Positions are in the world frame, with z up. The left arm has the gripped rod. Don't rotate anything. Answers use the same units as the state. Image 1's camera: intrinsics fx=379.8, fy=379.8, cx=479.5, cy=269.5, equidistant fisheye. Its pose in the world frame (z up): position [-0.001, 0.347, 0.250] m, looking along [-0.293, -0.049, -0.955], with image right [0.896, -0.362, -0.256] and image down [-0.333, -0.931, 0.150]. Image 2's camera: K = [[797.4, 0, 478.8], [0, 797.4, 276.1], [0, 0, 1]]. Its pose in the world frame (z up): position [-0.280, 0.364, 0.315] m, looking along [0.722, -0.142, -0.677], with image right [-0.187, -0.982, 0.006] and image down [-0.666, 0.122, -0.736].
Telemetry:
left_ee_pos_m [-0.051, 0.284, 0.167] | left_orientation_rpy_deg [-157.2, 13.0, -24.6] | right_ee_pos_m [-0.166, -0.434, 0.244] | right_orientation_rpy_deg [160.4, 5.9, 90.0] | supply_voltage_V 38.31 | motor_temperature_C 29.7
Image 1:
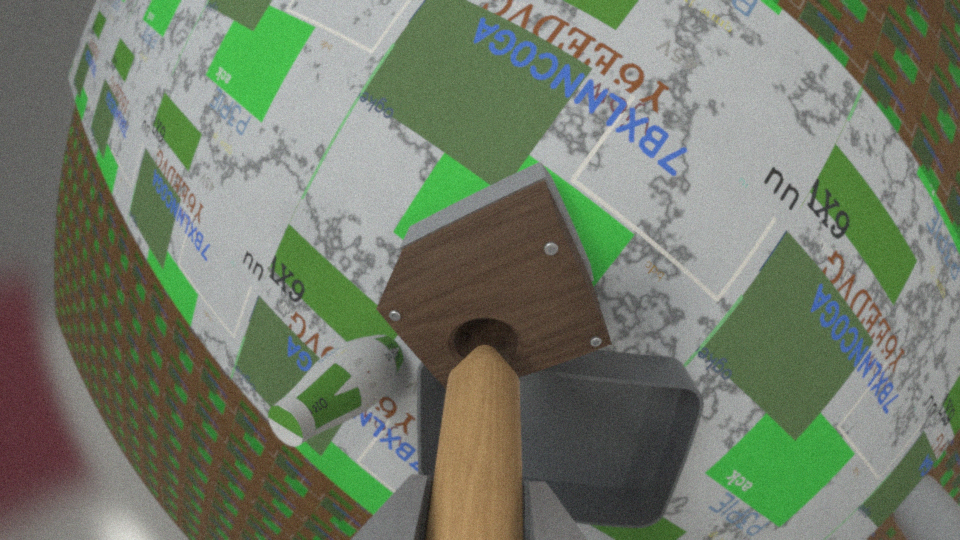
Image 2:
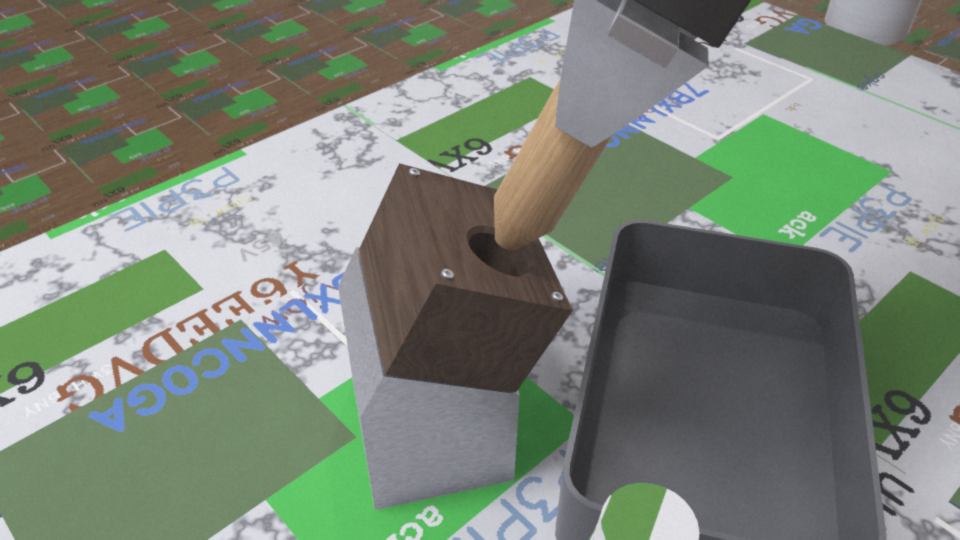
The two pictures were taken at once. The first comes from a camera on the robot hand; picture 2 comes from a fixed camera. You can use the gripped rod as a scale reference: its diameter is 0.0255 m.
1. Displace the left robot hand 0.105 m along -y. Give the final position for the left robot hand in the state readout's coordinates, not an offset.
[-0.051, 0.179, 0.167]
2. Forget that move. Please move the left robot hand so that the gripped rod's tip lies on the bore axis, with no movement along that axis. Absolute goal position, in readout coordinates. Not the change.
[-0.051, 0.284, 0.167]
